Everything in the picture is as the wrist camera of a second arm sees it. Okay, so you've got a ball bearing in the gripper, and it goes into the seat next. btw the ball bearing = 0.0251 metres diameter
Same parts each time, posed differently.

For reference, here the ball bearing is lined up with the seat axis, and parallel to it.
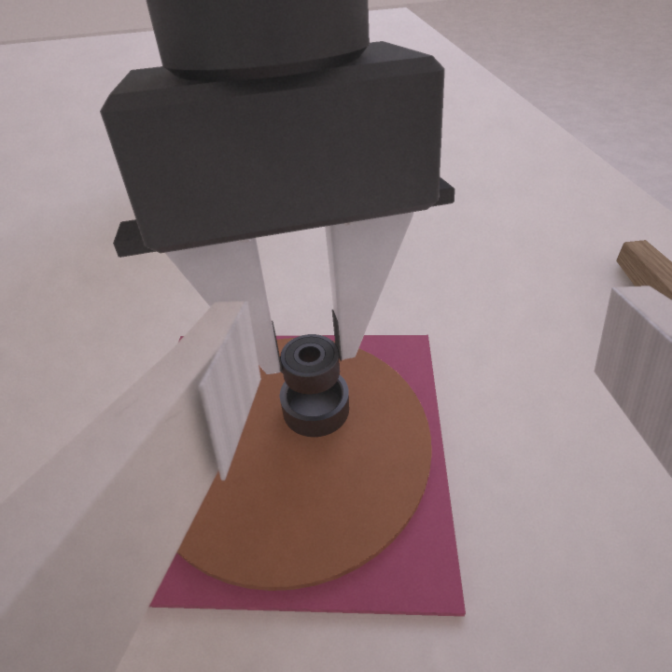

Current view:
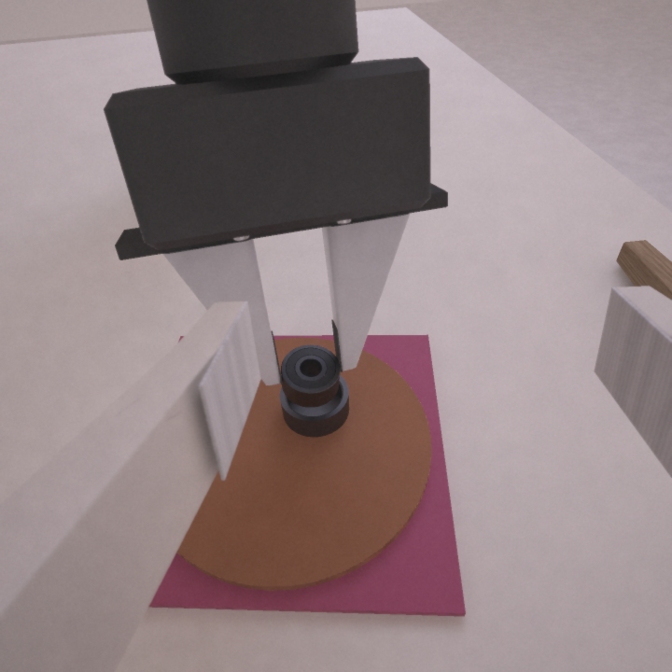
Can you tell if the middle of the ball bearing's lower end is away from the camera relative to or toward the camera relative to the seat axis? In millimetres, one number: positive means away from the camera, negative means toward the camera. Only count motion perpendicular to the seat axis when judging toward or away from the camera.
-4

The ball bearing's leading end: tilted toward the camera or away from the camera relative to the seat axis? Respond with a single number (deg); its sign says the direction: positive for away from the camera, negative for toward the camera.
7
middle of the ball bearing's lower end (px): (310, 382)
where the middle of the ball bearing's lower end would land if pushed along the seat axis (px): (312, 399)
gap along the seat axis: 12 mm

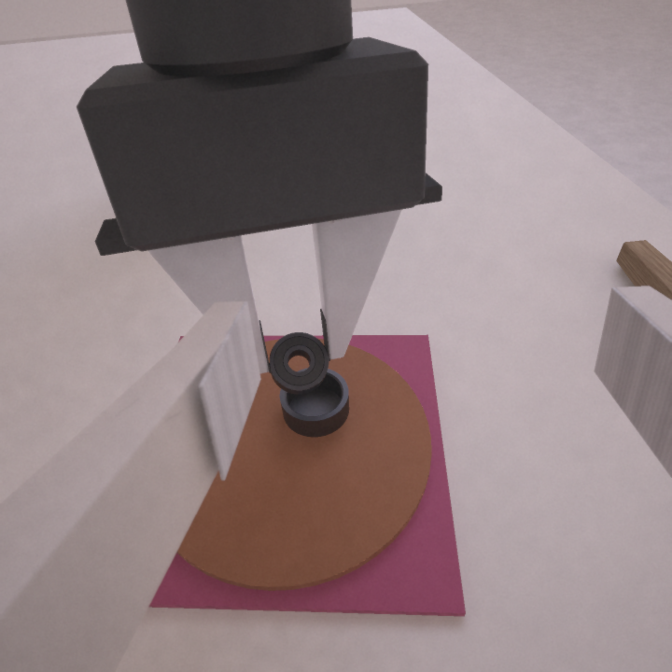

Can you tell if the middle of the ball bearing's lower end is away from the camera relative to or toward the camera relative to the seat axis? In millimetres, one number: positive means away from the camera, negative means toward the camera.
3

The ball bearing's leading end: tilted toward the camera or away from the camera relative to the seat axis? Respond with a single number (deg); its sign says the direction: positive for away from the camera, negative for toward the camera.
31
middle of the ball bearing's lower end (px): (298, 366)
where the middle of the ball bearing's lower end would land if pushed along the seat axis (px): (301, 389)
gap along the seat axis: 16 mm

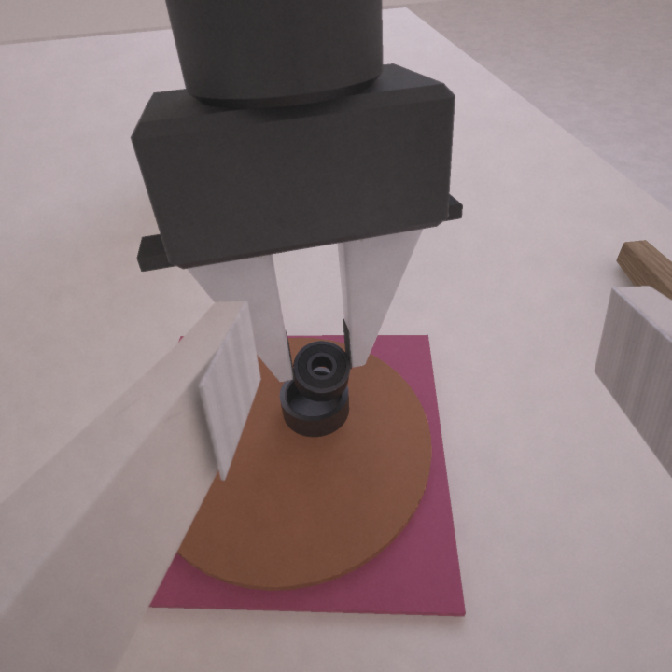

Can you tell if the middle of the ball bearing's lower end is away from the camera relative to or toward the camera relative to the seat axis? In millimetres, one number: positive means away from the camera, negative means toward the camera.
4

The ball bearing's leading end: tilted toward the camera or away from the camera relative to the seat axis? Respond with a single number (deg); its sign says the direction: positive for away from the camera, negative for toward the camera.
18
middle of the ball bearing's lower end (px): (321, 376)
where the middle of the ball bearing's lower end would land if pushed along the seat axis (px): (322, 385)
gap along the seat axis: 6 mm
